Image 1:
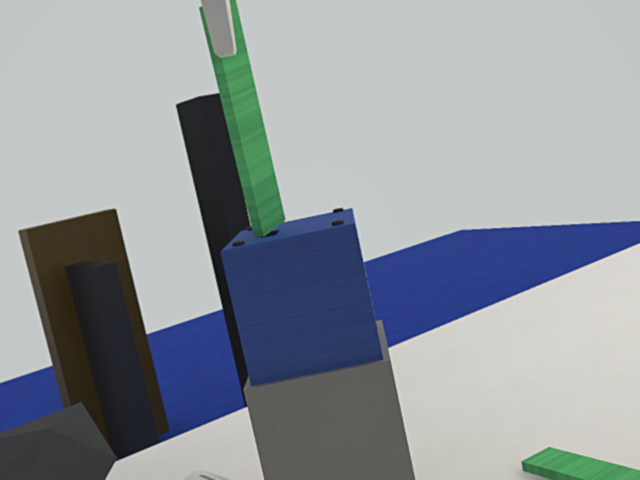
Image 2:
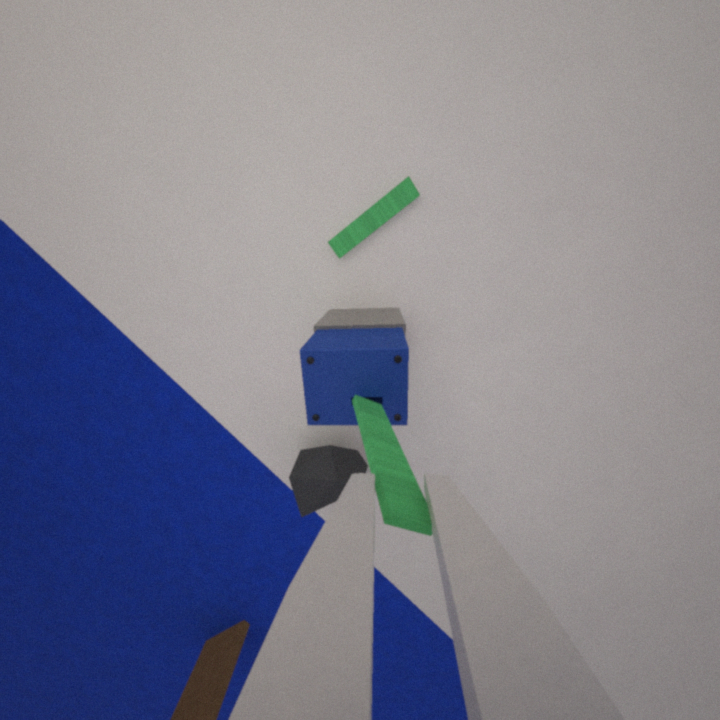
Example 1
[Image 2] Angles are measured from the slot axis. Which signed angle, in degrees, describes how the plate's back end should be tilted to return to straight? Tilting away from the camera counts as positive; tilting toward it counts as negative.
+2°
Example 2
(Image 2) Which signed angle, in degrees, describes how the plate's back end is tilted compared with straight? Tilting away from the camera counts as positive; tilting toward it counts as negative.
-2°
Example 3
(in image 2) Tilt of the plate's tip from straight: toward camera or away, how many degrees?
Away, 2°
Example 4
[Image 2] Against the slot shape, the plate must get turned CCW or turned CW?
CCW
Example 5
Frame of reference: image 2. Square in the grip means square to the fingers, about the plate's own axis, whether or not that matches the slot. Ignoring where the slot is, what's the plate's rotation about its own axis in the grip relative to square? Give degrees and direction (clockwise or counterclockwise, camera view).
28° clockwise
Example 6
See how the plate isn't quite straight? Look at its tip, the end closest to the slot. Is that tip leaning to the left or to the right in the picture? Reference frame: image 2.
Left
